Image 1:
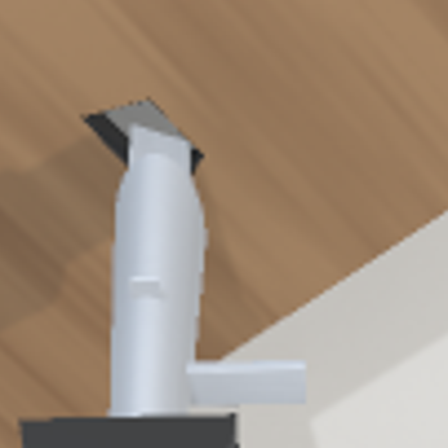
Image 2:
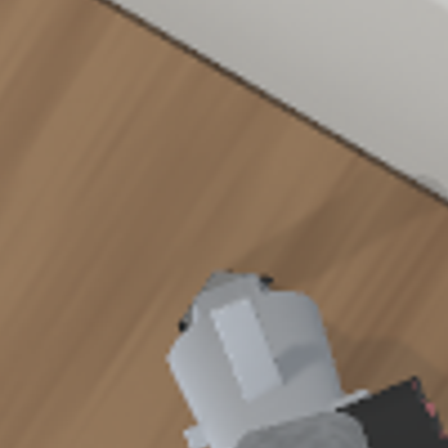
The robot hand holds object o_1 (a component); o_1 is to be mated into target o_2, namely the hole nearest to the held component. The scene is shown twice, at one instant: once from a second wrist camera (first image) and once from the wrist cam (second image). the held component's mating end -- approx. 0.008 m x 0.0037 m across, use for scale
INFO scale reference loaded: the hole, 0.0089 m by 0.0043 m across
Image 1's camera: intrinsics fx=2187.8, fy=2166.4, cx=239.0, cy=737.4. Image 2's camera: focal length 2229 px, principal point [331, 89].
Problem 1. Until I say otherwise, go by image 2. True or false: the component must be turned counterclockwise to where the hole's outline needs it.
True
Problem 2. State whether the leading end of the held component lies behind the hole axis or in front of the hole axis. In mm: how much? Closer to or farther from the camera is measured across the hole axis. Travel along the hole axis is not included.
In front, 0.9 mm
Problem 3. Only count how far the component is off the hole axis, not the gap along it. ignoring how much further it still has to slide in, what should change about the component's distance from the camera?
make it farther
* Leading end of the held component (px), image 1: [164, 172]
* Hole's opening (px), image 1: [151, 146]
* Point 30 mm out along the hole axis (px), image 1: [129, 428]
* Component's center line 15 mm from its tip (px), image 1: [155, 312]
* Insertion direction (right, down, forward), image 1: [0.02, -0.73, 0.68]
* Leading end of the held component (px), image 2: [231, 303]
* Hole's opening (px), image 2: [219, 311]
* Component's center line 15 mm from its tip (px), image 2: [260, 379]
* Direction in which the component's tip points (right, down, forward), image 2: [-0.18, -0.27, 0.94]
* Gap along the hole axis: 1.4 mm
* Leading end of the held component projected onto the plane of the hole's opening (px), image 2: [229, 297]
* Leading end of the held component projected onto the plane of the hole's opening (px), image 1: [164, 161]
